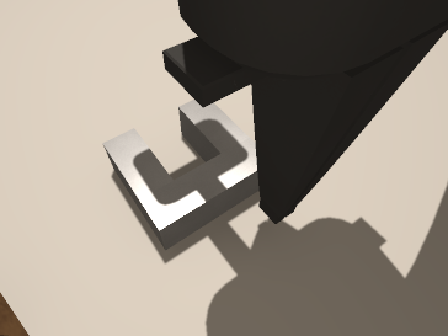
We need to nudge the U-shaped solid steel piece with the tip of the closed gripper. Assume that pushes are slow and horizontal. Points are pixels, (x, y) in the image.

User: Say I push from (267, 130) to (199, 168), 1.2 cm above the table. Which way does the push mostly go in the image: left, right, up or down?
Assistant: left

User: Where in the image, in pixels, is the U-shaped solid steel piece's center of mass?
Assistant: (191, 170)

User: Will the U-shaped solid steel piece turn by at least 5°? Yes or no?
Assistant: No
